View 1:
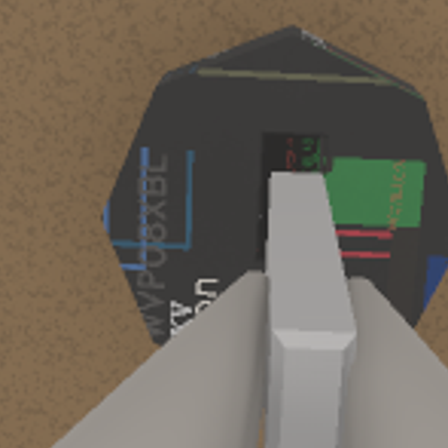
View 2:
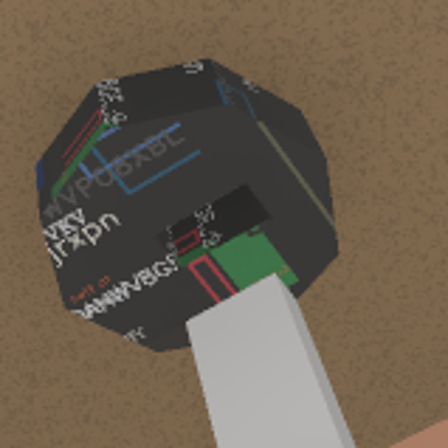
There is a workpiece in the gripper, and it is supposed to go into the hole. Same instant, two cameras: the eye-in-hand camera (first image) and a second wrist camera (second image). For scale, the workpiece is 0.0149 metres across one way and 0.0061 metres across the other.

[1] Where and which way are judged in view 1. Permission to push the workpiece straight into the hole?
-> Yes. It's lined up and straight, so guide it straight in.

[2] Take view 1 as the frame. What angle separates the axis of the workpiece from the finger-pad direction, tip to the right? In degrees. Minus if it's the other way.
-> -2.8
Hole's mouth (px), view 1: (290, 199)
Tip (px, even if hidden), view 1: (293, 233)
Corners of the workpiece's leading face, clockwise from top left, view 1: (278, 178), (313, 180), (307, 286), (273, 285)
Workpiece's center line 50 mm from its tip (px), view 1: (305, 391)
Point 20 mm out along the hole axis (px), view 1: (293, 237)
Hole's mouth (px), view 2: (213, 227)
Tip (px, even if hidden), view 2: (239, 306)
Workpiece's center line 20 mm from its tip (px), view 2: (274, 413)
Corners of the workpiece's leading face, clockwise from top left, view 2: (193, 318), (270, 275), (285, 294), (208, 335)
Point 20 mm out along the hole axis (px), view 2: (240, 313)
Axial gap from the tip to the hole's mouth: 19 mm
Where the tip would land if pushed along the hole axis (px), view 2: (213, 227)
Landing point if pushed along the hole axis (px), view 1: (291, 199)

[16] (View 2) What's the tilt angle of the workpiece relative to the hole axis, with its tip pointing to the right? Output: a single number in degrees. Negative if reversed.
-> -0.2
